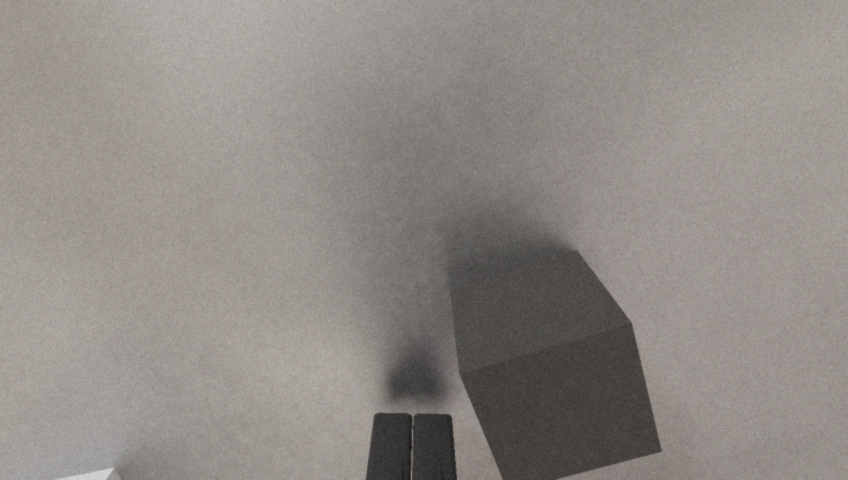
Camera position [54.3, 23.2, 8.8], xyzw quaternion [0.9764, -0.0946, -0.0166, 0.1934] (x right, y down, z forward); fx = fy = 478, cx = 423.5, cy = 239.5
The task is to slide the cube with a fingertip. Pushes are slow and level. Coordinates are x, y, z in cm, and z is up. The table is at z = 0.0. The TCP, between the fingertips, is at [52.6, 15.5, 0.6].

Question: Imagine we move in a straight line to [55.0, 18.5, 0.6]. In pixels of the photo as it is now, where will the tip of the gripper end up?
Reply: [501, 293]

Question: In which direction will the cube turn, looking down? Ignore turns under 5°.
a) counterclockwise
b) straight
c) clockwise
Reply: c

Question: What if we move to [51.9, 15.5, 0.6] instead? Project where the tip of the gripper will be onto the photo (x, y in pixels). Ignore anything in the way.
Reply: [384, 434]
